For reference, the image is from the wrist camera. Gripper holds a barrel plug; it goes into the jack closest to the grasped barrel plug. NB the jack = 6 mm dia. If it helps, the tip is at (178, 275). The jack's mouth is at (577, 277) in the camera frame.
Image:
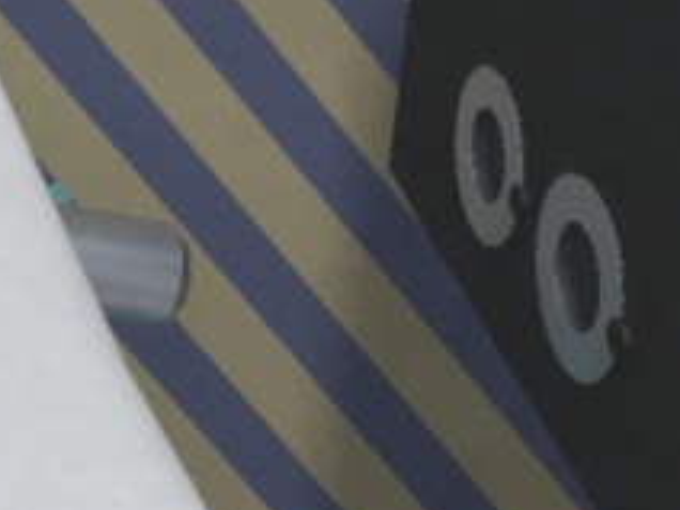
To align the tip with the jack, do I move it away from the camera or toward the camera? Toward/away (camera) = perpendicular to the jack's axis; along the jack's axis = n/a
away
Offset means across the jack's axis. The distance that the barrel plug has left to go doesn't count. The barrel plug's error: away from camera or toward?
Toward the camera.
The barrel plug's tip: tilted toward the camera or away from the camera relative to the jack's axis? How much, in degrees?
9° away
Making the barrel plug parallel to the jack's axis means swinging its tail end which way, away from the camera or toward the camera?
away
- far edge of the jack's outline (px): (555, 276)
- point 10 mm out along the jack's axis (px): (395, 271)
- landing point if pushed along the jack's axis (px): (585, 288)
